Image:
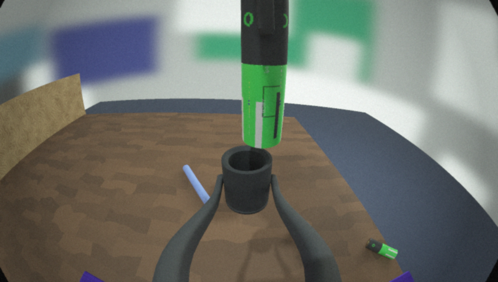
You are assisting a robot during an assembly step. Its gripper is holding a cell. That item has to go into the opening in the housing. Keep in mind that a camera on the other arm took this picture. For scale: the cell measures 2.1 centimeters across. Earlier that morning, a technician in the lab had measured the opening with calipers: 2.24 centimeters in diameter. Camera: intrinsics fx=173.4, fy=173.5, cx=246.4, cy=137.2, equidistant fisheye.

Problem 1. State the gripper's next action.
Swing the cell's rear end 4° further from the camera, pivoting on its tip. Shift the cell 8.0 mm to the left and 1.0 mm further from the camera. Then push it straight in.
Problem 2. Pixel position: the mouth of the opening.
[246, 157]
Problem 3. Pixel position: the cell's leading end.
[261, 137]
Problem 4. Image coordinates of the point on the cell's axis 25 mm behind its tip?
[263, 93]
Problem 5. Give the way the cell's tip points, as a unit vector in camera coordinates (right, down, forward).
[0.00, 0.86, 0.52]
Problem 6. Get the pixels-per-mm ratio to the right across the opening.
1.7
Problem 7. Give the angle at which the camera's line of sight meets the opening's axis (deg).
57
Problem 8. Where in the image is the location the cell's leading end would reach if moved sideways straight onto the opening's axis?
[246, 136]
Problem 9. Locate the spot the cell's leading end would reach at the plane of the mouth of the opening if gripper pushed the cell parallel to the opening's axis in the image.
[260, 158]
